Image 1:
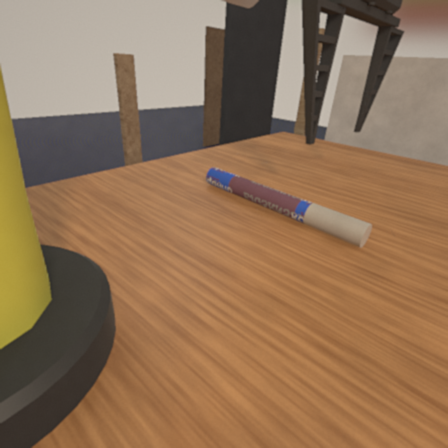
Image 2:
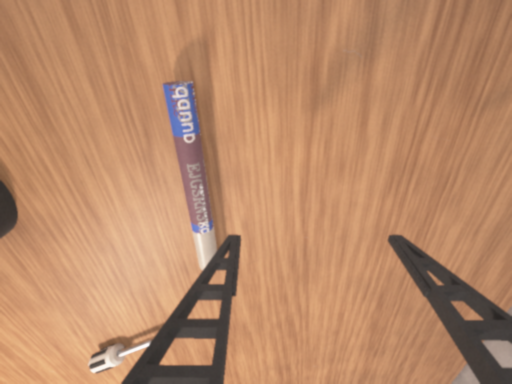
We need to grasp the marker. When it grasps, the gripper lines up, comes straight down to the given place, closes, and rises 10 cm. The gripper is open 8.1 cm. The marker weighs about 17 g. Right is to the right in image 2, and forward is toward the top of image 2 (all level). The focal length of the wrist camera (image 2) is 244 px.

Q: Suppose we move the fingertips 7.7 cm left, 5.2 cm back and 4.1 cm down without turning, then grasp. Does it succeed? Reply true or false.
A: true

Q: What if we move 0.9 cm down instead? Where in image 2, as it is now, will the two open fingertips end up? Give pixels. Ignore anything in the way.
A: (242, 227) and (380, 227)

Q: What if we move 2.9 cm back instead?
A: (242, 272) and (374, 272)

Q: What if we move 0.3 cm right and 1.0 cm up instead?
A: (245, 249) and (401, 250)

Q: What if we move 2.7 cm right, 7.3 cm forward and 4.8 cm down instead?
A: (289, 83) and (432, 82)

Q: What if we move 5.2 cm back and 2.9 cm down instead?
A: (245, 262) and (351, 263)

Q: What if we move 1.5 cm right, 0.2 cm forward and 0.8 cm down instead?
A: (268, 224) and (409, 224)

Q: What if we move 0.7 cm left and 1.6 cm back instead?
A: (230, 257) and (368, 257)
